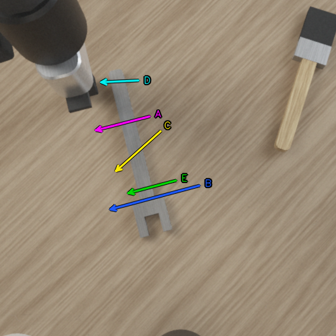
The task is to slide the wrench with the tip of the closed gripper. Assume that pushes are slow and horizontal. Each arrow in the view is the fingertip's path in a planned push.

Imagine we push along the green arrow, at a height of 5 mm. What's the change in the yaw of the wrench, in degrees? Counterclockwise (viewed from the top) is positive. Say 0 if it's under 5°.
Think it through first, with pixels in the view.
The push goes from (175, 180) to (128, 193).
In the view, it goes mostly left.
The center of mass is at (137, 157).
The push's line passes below the center of mass.
Pushing left, below the center of mass, turns it clockwise.
Answer: -20
